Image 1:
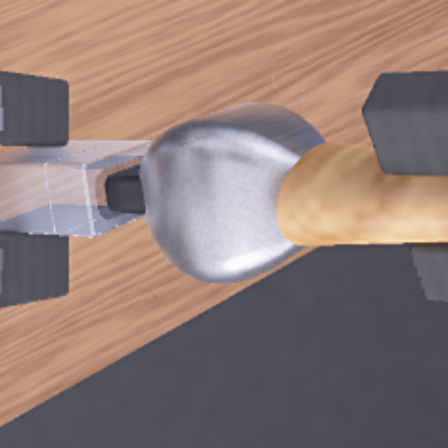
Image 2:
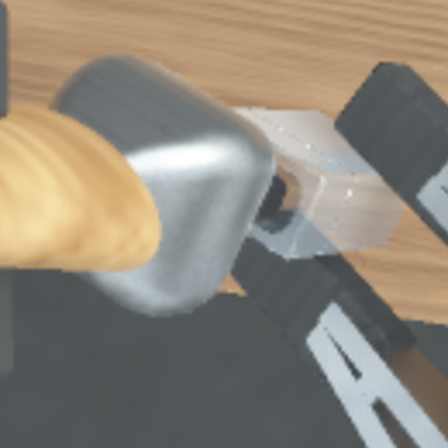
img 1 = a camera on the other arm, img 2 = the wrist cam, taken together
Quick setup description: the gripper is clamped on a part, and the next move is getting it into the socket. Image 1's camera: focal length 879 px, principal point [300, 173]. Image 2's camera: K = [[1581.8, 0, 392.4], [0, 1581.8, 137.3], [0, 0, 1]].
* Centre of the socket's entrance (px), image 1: [127, 186]
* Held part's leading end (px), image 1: [131, 185]
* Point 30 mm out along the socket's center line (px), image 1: [308, 191]
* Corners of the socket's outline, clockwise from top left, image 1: [92, 173], [152, 152], [159, 198], [100, 223]
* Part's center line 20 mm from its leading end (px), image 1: [247, 189]
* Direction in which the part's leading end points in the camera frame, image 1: [-0.88, -0.02, 0.48]
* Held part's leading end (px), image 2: [242, 179]
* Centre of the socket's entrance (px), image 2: [248, 183]
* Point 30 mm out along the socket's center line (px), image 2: [79, 192]
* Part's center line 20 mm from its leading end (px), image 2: [136, 184]
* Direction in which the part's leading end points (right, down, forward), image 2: [0.45, 0.00, 0.90]
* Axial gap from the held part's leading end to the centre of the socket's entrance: 0.2 mm
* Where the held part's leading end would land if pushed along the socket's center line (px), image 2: [243, 179]
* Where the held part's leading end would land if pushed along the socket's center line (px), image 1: [130, 185]

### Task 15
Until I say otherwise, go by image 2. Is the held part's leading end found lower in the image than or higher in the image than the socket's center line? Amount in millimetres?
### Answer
0.4 mm higher

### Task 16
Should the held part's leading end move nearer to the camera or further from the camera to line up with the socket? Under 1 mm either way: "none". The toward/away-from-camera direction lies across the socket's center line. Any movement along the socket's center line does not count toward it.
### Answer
none

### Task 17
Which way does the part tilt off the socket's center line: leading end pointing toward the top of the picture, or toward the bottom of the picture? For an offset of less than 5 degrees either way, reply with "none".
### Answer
none

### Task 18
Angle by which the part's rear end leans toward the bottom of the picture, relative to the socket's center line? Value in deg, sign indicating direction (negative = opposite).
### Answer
0

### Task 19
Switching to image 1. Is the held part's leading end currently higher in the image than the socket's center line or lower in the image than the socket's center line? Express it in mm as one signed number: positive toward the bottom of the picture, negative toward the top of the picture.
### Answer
-0.2
